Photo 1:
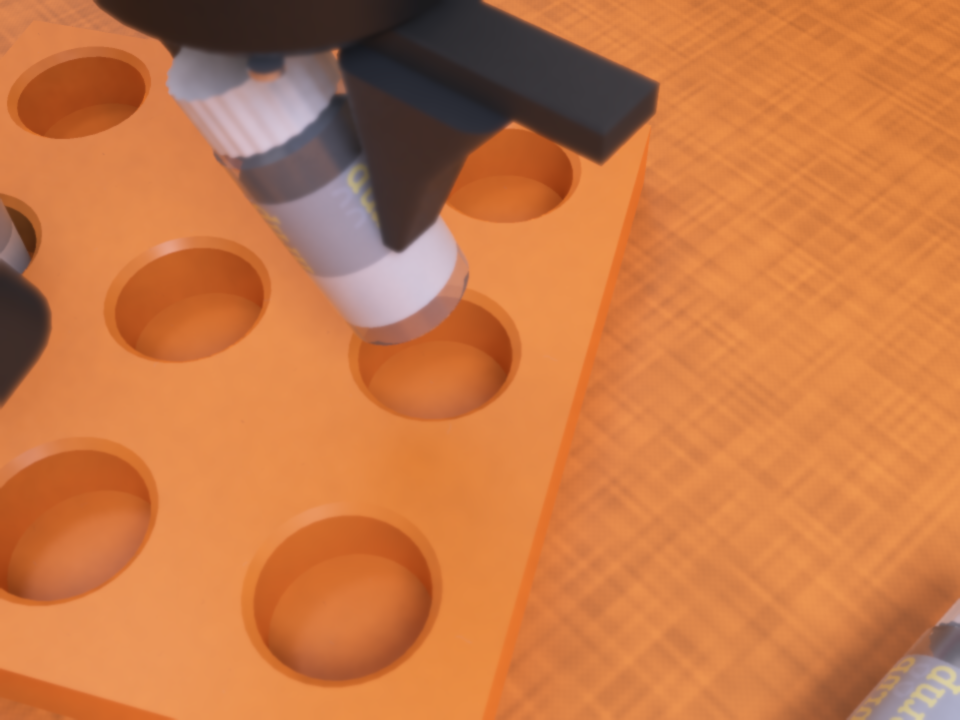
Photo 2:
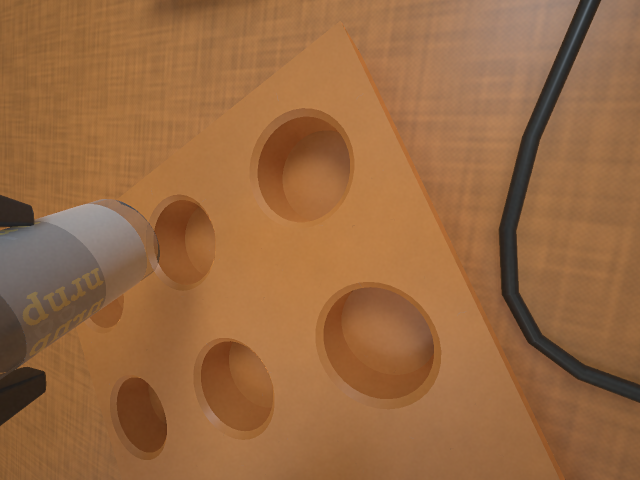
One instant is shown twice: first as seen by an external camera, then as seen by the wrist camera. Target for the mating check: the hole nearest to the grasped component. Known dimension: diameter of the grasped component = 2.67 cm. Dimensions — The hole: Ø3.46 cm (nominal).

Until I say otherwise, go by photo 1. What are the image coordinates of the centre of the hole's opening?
(434, 349)

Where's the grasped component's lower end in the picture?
(411, 297)

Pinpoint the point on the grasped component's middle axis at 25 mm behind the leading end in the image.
(351, 211)

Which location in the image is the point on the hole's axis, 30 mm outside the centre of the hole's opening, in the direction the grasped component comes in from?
(427, 258)

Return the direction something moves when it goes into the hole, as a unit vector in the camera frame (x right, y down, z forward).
[0.02, 0.60, 0.80]

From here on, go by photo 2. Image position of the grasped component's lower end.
(124, 239)

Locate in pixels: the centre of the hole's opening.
(178, 242)

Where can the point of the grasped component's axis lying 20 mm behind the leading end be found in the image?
(65, 268)

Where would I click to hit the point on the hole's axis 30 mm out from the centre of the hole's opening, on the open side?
(100, 248)

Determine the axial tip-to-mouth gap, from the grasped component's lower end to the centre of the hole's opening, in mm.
27

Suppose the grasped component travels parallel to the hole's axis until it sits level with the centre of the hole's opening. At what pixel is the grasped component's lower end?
(193, 235)

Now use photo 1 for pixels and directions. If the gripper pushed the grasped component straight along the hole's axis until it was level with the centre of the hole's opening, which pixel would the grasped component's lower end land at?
(420, 378)

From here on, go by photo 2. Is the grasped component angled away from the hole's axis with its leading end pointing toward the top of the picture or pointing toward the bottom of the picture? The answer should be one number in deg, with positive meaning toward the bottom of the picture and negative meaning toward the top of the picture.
-19.6

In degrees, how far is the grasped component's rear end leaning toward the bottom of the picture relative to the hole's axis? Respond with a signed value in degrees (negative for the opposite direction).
+19.6

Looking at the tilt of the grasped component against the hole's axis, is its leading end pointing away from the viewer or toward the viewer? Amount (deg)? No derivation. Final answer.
11.9° away

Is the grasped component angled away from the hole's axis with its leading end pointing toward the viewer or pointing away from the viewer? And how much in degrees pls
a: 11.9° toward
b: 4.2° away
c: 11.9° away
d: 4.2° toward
c

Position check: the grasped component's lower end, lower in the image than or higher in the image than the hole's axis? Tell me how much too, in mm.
2 mm higher

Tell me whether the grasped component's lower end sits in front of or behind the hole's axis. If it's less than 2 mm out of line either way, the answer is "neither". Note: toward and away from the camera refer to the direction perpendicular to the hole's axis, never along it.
in front

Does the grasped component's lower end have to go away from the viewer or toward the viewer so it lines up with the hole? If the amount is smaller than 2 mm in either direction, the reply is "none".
away
